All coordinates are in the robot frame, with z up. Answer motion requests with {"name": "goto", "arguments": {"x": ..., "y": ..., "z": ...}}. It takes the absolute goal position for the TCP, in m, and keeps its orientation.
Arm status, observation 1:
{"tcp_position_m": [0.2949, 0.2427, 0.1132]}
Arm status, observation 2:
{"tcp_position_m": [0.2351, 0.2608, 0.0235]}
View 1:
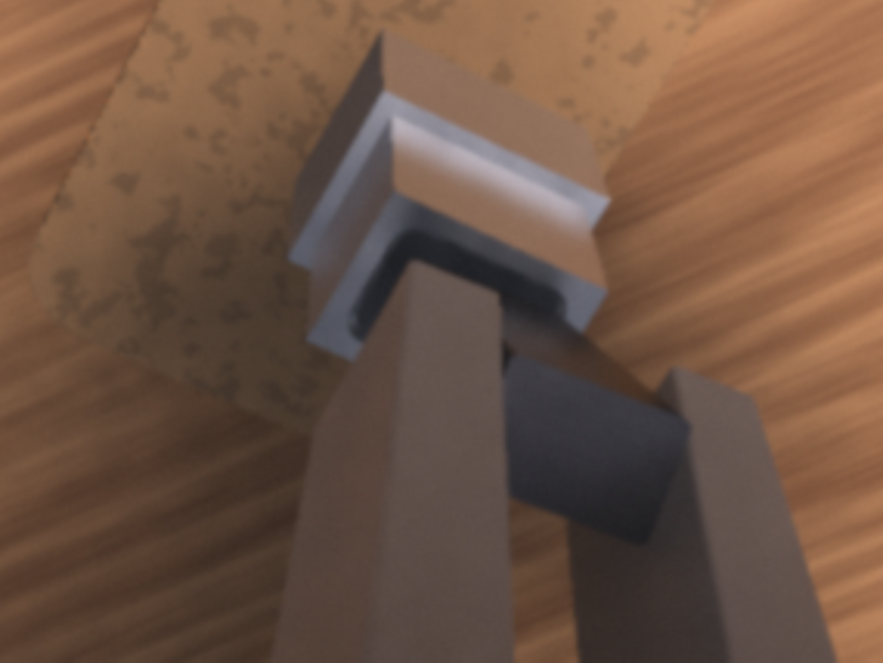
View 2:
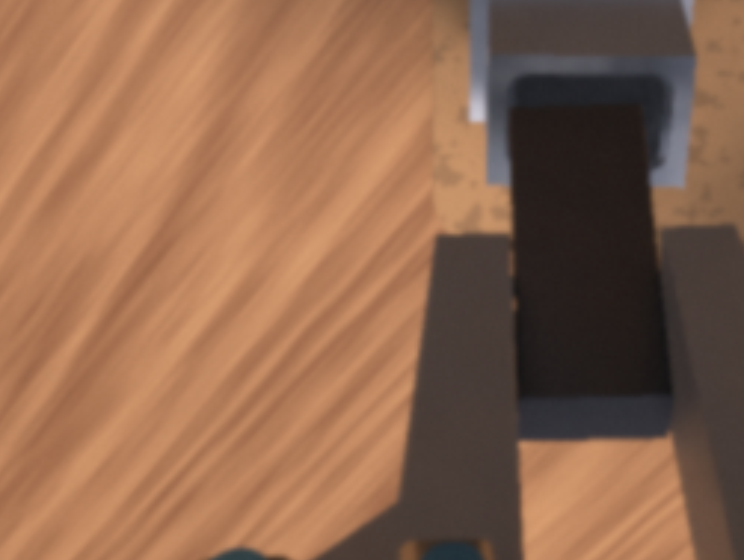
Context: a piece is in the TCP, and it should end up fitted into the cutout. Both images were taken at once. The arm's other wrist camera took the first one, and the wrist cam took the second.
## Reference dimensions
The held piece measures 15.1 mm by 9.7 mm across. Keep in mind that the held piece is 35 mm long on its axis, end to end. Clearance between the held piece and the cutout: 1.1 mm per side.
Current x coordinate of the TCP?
0.2351
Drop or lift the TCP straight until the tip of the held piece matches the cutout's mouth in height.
{"name": "goto", "arguments": {"x": 0.2351, "y": 0.2608, "z": 0.0216}}
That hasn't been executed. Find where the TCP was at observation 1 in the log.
[0.2949, 0.2427, 0.1132]
